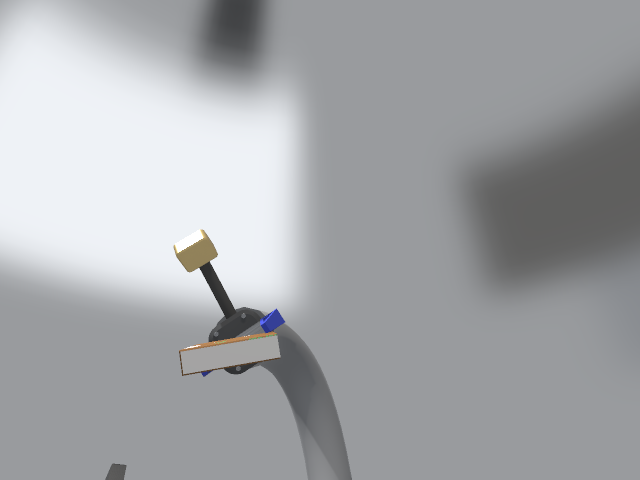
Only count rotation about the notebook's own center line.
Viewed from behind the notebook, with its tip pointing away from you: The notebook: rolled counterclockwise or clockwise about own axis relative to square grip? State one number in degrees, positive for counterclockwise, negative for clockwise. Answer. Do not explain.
24
